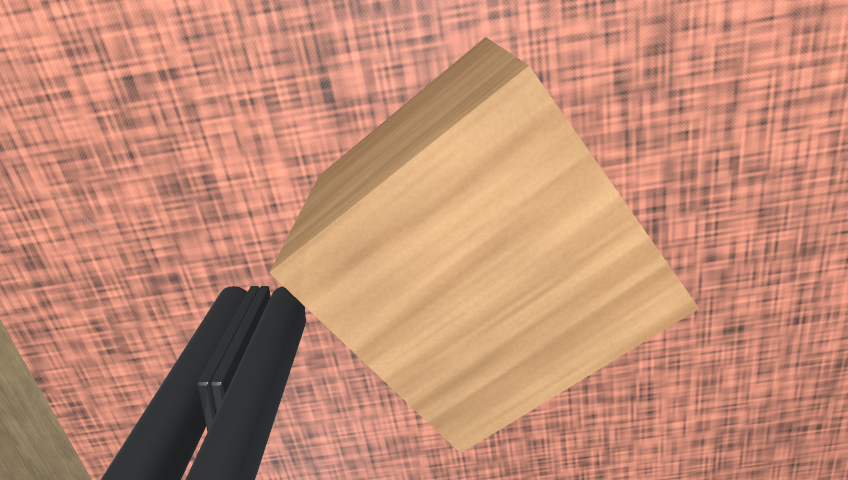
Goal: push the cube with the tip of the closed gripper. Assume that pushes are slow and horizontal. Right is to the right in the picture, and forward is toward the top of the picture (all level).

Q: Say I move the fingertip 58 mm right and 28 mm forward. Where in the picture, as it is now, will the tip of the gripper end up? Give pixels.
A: (492, 207)

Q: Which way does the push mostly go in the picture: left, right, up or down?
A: right

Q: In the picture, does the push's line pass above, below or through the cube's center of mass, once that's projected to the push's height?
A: Above it

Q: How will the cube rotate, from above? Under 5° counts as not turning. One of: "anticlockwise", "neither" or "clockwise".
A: clockwise

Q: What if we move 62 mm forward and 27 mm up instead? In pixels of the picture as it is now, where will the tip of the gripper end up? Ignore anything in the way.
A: (179, 78)

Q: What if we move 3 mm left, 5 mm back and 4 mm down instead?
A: (258, 315)

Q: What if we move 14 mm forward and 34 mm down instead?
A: (285, 211)

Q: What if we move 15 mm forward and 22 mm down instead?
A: (276, 223)

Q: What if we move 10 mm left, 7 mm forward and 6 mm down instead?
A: (227, 273)
